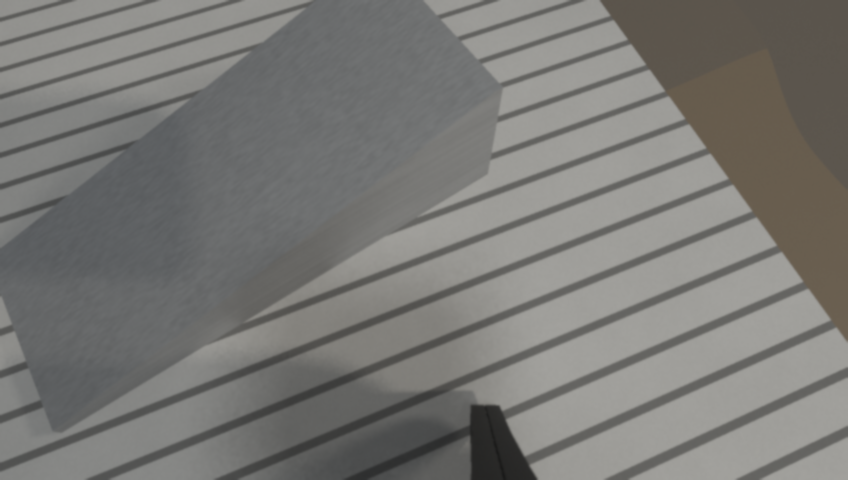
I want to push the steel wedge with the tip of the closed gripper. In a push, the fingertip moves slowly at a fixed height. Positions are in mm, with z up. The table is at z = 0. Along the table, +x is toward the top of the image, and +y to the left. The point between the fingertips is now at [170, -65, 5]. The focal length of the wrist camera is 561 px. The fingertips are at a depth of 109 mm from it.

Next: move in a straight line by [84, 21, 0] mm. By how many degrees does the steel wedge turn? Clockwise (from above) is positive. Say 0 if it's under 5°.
-36
